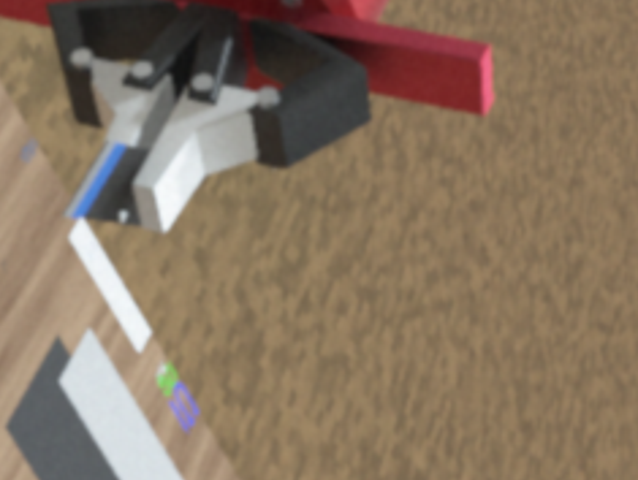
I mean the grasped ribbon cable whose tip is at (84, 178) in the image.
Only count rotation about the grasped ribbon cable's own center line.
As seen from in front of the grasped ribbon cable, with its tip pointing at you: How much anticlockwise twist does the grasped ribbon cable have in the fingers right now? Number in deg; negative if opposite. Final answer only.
-19.4
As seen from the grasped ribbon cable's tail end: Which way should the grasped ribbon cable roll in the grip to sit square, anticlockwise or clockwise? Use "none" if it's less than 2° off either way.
Clockwise
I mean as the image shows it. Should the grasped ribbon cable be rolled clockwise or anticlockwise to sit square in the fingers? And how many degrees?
19.4° anticlockwise
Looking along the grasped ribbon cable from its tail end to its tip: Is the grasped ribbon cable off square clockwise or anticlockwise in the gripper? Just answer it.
Anticlockwise
